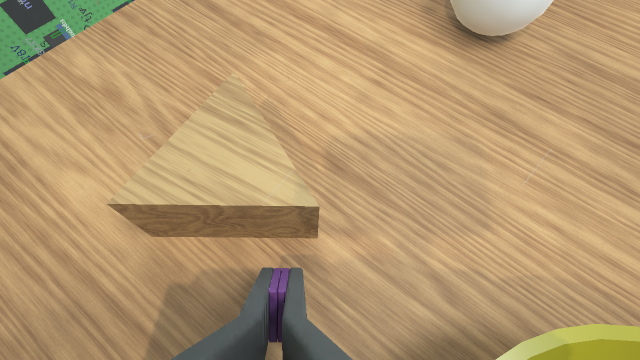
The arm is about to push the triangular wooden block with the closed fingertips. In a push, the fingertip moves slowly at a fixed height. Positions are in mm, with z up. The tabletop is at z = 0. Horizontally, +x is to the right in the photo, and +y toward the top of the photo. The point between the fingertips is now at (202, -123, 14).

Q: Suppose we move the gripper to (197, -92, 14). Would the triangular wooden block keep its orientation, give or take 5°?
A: No
